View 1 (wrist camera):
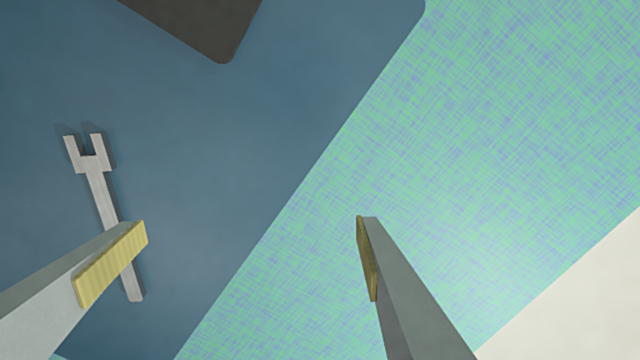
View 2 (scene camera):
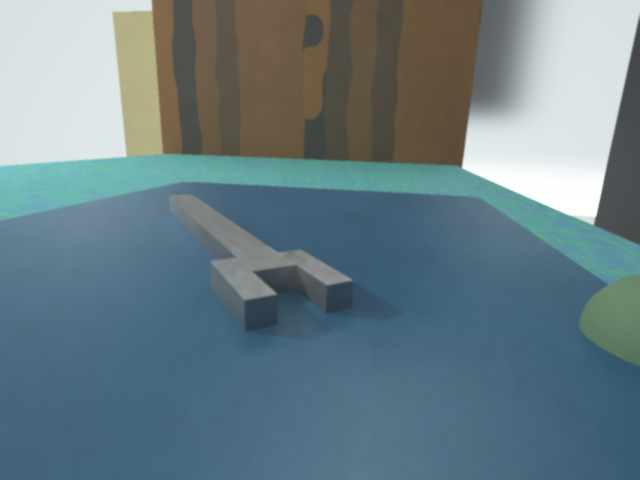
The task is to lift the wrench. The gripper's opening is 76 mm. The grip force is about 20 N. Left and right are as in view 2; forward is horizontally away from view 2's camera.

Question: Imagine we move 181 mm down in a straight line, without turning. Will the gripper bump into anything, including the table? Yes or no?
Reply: No
